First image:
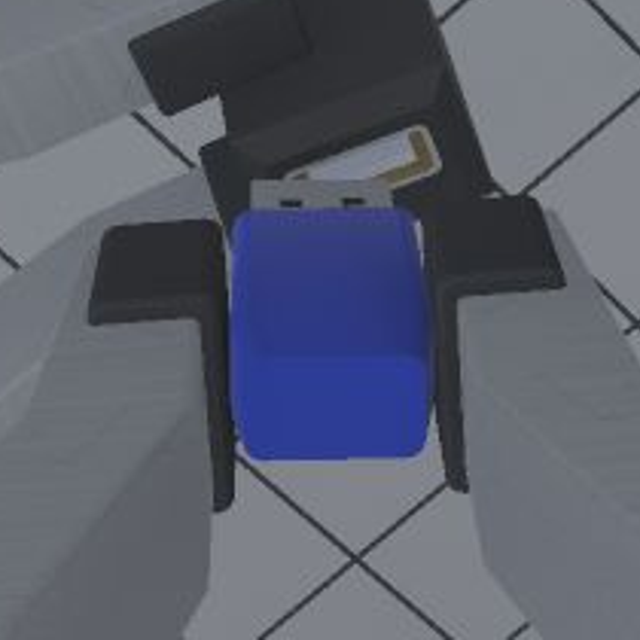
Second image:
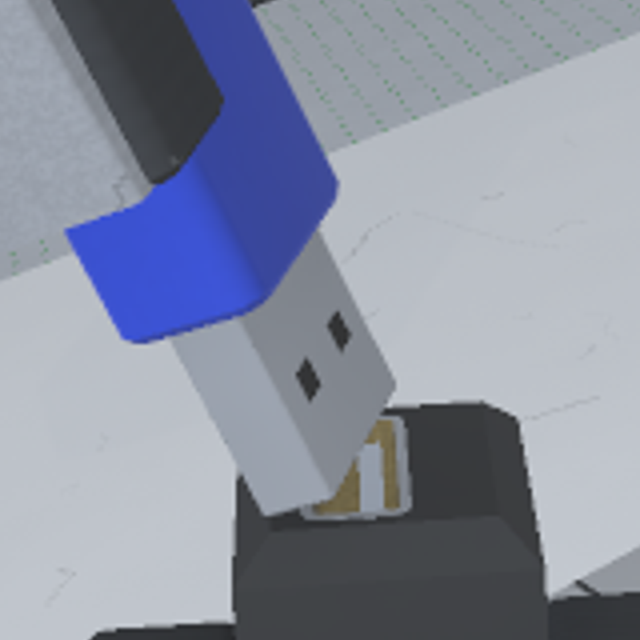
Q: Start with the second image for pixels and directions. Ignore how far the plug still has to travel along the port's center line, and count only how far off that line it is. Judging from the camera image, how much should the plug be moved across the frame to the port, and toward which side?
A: 1 mm toward the right
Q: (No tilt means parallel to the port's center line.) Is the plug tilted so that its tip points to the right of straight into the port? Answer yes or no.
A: yes
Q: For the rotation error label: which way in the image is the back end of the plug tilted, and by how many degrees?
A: Left, 22°
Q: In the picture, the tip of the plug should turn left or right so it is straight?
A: left
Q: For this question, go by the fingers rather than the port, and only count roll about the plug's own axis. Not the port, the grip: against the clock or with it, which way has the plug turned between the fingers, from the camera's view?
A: with
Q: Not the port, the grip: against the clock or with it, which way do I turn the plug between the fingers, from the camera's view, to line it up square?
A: against
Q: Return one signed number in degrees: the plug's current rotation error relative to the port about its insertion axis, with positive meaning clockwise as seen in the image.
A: 21
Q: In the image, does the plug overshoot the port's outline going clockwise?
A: Yes.
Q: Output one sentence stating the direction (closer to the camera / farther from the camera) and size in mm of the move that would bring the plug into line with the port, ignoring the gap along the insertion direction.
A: Move it 4 mm farther from the camera.
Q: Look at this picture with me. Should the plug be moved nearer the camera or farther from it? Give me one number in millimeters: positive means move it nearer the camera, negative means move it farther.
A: -4 mm
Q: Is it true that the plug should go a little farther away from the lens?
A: Yes
